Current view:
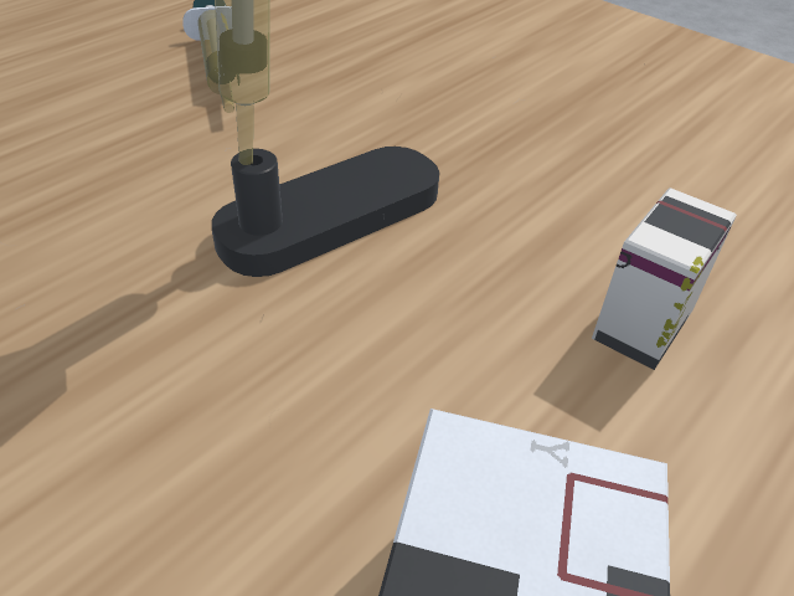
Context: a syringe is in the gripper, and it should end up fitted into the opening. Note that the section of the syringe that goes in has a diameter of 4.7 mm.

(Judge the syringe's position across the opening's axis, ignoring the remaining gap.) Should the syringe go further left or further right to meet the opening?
right

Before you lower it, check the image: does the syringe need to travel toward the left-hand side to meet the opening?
No

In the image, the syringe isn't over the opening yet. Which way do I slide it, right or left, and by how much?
Right, 2.2 mm

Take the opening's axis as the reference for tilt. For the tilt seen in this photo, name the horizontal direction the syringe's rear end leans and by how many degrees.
Right, 4.5°

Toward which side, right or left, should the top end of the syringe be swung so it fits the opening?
left

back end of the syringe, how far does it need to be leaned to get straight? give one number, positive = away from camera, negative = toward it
+3.3°
